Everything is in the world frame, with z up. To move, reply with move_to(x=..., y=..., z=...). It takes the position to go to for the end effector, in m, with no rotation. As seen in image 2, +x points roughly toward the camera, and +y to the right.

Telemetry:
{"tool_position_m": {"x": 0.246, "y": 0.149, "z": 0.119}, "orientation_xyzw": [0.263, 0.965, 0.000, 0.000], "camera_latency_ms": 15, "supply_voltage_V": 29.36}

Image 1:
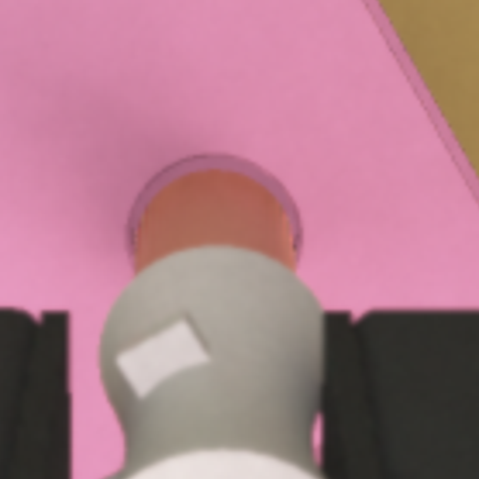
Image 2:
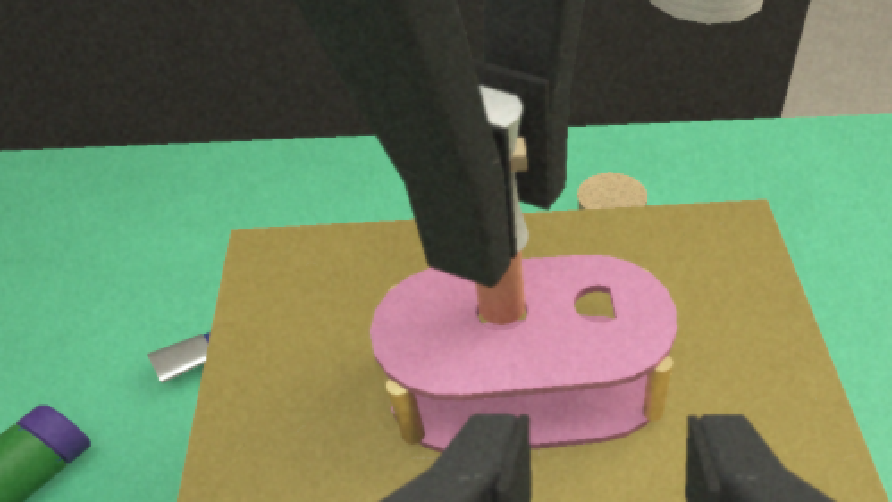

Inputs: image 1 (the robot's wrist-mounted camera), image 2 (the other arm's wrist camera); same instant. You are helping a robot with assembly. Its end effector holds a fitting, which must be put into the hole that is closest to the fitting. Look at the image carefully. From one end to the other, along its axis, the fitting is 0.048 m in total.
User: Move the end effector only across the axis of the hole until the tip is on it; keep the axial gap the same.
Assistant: move_to(x=0.246, y=0.149, z=0.119)
